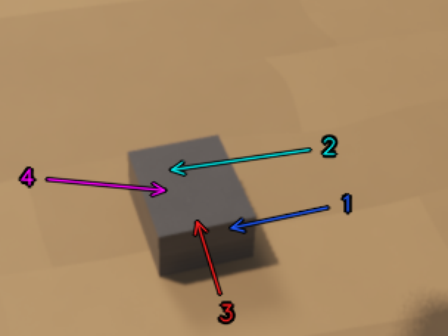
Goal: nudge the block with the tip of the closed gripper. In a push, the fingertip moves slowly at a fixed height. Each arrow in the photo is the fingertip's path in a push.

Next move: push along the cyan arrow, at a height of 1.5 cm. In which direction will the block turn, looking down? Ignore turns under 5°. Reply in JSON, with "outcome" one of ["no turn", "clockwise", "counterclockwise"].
{"outcome": "counterclockwise"}
